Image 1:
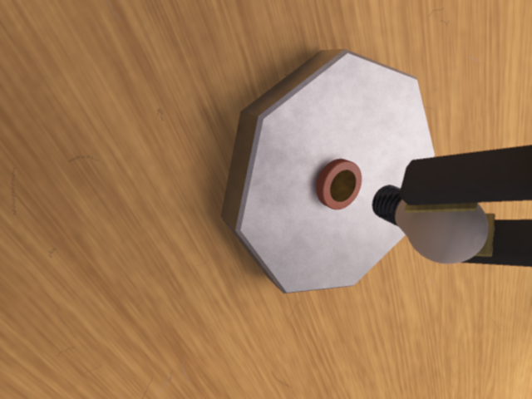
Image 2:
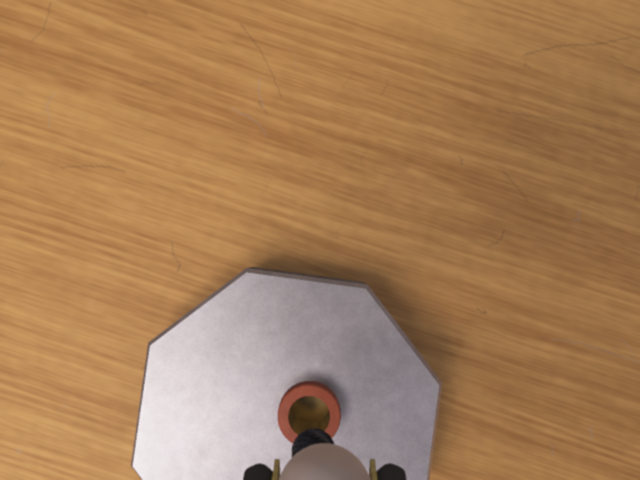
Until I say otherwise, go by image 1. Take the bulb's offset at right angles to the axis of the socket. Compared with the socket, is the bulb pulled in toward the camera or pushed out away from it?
Pulled in

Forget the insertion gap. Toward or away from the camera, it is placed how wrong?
Too much toward the camera

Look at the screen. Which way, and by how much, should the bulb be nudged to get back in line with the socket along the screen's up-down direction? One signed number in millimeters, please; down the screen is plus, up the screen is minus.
+0.9 mm

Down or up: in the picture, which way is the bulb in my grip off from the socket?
up

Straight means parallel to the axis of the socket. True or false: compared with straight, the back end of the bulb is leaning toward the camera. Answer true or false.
true

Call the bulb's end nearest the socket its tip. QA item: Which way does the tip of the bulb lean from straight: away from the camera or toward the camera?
The tip leans 8.2° away from the camera.

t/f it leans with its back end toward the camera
true
